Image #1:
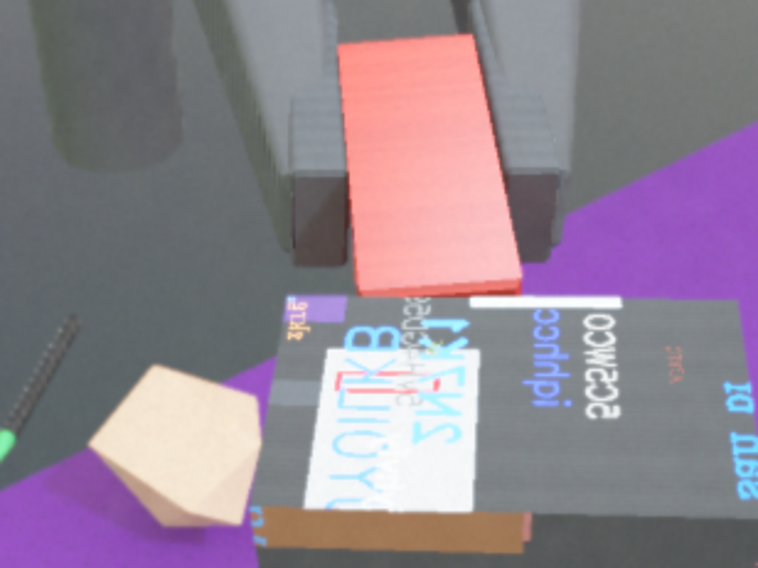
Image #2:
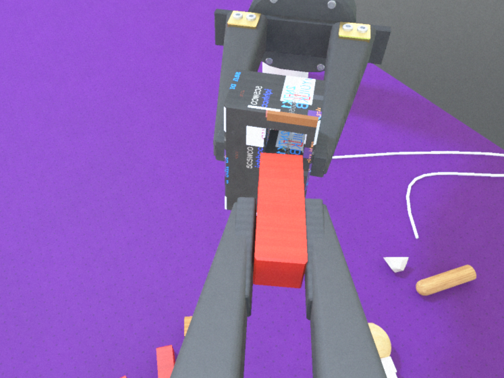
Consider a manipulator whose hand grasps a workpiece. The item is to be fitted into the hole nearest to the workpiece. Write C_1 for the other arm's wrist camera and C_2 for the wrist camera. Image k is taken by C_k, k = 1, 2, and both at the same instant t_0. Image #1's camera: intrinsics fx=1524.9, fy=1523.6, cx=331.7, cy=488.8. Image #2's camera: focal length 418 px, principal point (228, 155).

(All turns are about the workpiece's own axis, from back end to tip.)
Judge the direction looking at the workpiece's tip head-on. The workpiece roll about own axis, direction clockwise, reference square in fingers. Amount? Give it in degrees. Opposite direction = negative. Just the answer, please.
-4

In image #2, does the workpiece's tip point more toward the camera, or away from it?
Away

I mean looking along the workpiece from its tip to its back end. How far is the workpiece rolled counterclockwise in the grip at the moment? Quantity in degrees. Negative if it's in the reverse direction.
4

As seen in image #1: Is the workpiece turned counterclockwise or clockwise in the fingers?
Counterclockwise

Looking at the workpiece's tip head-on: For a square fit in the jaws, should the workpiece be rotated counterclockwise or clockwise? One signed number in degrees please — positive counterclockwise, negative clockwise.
-4
